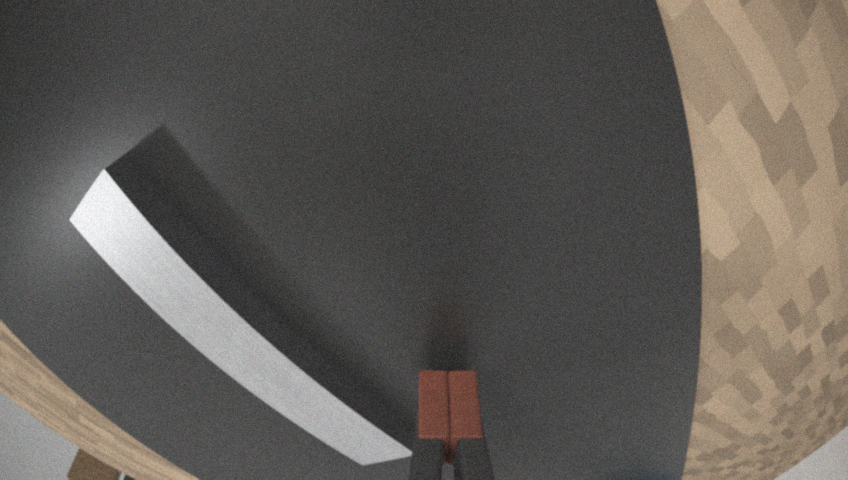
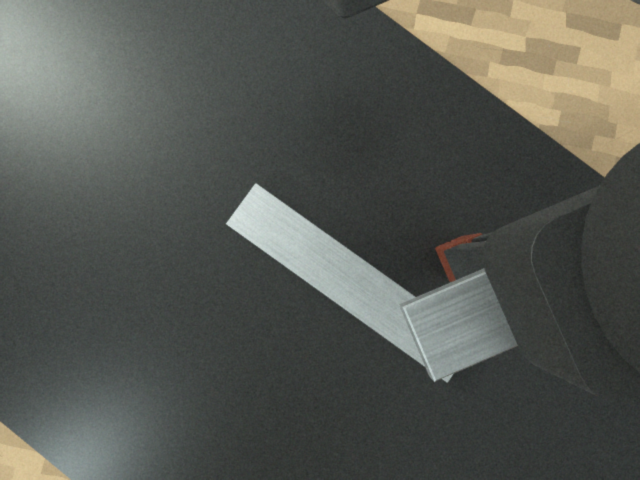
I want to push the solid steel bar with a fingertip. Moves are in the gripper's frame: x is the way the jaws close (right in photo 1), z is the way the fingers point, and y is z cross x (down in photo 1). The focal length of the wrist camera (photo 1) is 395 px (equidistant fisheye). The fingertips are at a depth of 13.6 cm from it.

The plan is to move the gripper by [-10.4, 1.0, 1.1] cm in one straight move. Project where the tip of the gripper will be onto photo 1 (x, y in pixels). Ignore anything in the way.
[205, 361]

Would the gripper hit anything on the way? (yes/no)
yes

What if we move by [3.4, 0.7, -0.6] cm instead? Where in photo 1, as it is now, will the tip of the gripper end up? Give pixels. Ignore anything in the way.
[535, 409]

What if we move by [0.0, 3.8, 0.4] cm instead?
[440, 428]

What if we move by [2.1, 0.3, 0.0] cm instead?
[502, 392]

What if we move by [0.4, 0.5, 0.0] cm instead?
[455, 395]
